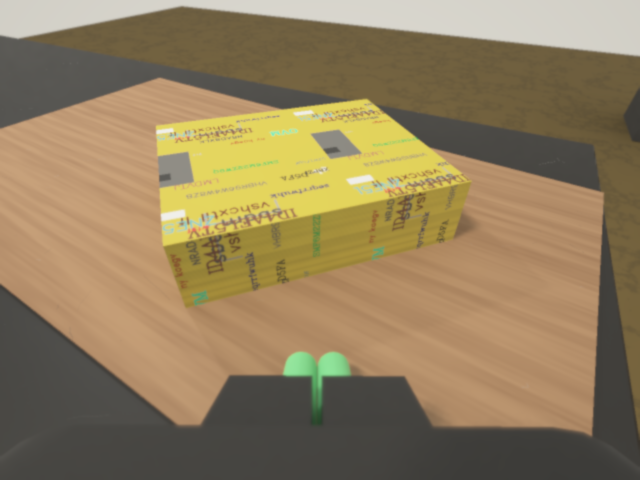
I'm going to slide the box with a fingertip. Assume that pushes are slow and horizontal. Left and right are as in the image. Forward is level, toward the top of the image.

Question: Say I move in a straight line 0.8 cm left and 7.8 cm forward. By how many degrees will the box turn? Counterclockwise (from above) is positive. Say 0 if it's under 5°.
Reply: 0

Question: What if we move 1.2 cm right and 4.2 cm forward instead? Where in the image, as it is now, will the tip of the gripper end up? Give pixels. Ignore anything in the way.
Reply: (346, 281)

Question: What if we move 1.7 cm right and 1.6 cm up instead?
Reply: (373, 346)

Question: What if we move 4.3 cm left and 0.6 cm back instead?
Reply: (185, 390)

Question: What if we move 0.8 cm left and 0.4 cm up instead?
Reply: (293, 366)

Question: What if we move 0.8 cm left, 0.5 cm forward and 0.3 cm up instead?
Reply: (295, 356)

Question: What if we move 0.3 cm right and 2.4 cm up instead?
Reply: (326, 330)
